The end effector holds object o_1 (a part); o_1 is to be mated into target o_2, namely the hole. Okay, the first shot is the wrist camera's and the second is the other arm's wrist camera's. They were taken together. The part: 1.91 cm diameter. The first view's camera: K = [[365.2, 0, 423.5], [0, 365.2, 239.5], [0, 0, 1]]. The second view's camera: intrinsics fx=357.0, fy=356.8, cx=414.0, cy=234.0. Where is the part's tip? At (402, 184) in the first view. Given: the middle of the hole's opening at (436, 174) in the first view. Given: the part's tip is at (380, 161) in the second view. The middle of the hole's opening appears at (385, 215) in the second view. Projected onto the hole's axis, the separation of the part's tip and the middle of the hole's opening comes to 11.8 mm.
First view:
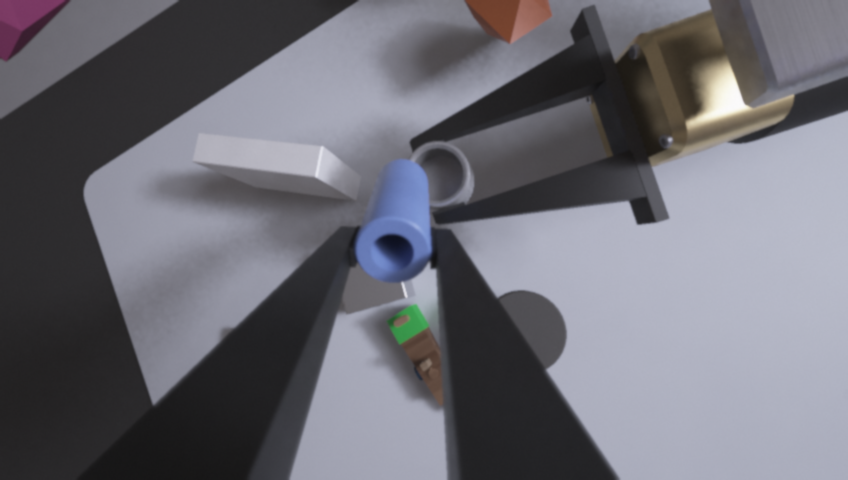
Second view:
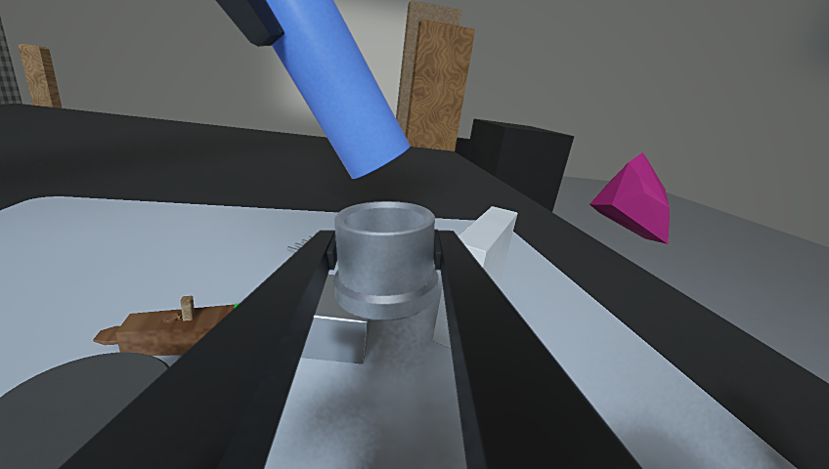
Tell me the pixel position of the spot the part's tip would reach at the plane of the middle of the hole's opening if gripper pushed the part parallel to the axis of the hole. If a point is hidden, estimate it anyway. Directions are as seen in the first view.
(408, 188)
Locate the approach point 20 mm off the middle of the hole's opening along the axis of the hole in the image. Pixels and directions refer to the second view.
(383, 137)
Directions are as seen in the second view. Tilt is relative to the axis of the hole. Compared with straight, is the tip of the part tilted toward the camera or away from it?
The tip is tilted 3° toward the camera.
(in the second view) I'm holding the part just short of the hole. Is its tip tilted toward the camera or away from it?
Toward the camera.
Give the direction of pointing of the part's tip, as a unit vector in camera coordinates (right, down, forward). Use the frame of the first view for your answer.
[-0.01, -0.46, 0.89]
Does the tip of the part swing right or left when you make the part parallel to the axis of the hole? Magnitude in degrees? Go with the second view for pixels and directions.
Left, 28 degrees
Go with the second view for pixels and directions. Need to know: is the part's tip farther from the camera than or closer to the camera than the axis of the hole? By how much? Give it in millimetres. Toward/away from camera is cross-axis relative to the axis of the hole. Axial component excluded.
Farther, 12.8 mm
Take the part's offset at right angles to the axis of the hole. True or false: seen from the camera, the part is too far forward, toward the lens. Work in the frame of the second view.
False
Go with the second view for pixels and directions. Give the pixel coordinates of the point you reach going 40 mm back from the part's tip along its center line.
(300, 19)
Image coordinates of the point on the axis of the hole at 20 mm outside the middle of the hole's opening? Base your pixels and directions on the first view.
(430, 163)
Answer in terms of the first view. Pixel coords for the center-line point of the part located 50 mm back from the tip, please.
(393, 249)
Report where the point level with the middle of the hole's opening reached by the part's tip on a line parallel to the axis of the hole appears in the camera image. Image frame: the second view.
(381, 201)
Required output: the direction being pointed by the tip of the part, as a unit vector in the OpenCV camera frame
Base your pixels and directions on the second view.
[0.47, 0.82, 0.32]
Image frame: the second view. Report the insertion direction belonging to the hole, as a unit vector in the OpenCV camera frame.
[-0.01, 0.93, 0.37]
